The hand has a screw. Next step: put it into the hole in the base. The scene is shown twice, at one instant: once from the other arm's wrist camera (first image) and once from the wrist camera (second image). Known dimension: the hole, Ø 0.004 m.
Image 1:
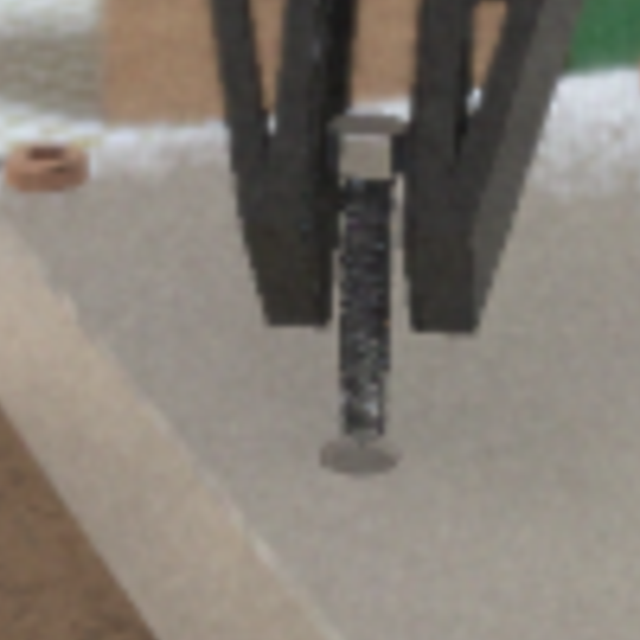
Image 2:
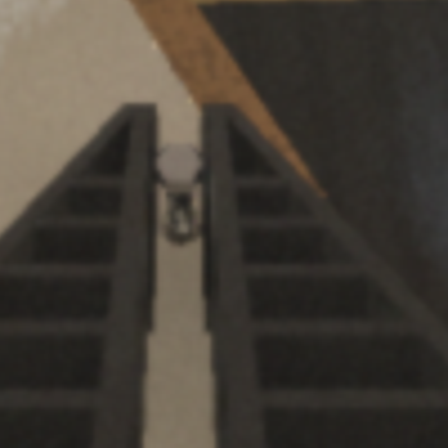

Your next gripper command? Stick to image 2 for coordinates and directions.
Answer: Tilt the screw's top 3 deg further from the camera, pivoting on its tip. Then guide it straight in.
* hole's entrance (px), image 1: (361,455)
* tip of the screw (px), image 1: (361,433)
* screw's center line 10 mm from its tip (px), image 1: (366,268)
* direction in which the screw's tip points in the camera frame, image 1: [-0.04, 0.92, 0.40]
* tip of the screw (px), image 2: (181,221)
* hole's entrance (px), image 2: (181,225)
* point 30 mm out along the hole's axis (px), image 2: (180,108)
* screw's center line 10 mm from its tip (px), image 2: (180,191)
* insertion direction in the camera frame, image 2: [0.00, 0.58, 0.82]
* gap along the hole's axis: 1.4 mm
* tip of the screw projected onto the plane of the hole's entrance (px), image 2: (181,225)
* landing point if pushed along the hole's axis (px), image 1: (361,454)
